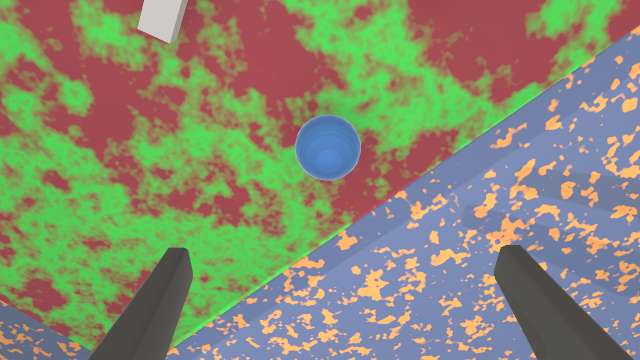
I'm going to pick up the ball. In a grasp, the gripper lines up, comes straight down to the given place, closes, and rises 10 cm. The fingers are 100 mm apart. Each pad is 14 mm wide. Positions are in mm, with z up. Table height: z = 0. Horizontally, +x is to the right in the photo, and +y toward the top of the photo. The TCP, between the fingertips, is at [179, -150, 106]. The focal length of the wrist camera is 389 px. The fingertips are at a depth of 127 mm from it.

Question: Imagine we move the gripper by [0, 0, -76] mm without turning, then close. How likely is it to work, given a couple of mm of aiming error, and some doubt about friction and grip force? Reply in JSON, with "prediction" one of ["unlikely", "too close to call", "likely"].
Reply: {"prediction": "unlikely"}
